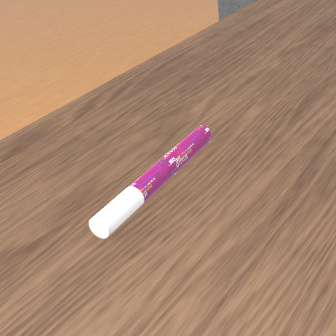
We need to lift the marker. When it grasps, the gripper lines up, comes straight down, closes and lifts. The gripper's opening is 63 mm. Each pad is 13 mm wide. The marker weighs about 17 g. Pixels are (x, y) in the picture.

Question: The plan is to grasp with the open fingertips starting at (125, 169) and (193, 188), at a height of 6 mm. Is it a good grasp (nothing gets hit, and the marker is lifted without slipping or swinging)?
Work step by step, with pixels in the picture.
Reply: Way in: clear.
The fingers overlap it by 10 mm from their tips.
Width at the pads: 16 mm
Once gripped, the pads press on it head-on.
Weight: about 17 g
Center of mass: (157, 175), 1 mm horizontally from the middle of where it's gripped
The pads can hold that.
Answer: Yes.
